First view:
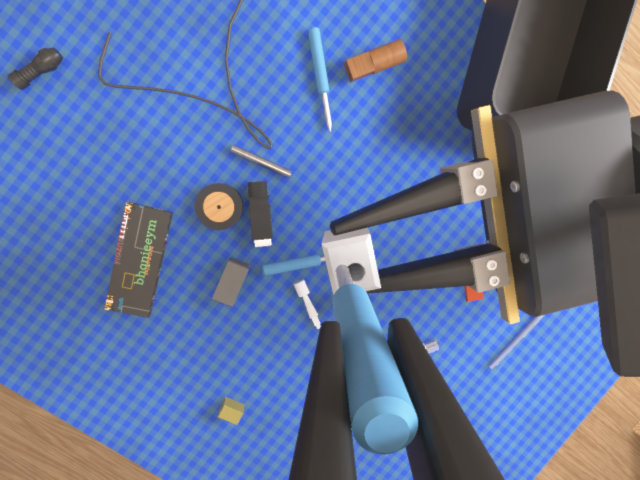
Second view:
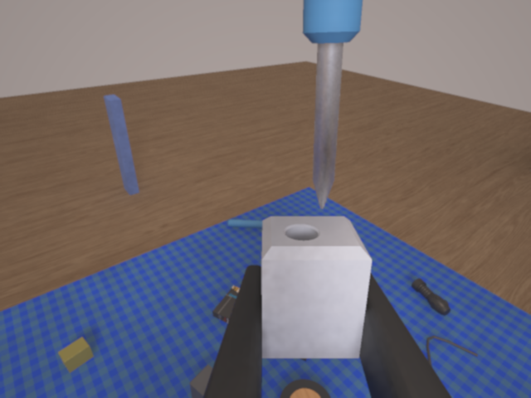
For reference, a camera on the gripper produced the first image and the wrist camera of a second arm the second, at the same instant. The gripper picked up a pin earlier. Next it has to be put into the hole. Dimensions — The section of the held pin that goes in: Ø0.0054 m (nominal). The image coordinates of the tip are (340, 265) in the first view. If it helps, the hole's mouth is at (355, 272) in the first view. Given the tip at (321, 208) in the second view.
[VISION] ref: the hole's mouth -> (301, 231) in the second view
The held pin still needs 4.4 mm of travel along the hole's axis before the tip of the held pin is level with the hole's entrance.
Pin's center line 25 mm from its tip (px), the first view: (346, 284)

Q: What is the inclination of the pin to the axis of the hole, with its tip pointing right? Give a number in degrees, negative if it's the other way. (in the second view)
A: +1
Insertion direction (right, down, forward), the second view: [0.00, 0.93, 0.36]
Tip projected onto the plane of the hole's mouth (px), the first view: (340, 262)
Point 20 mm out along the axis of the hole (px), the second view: (305, 154)

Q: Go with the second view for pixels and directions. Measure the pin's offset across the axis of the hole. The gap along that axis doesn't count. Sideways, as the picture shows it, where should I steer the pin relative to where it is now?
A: Further left

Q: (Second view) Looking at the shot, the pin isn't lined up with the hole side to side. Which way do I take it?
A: Left
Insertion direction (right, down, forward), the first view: [0.06, -0.21, 0.98]
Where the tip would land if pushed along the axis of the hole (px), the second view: (320, 223)
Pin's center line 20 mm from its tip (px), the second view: (325, 133)

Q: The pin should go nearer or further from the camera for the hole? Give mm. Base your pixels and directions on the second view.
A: Nearer, 6 mm.

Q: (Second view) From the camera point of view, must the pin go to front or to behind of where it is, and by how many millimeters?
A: To front, 6 mm

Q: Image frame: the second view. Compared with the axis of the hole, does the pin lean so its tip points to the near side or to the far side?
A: Far side

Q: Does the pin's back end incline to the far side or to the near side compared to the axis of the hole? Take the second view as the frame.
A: Near side

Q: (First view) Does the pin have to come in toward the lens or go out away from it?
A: out

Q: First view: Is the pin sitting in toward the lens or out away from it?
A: in
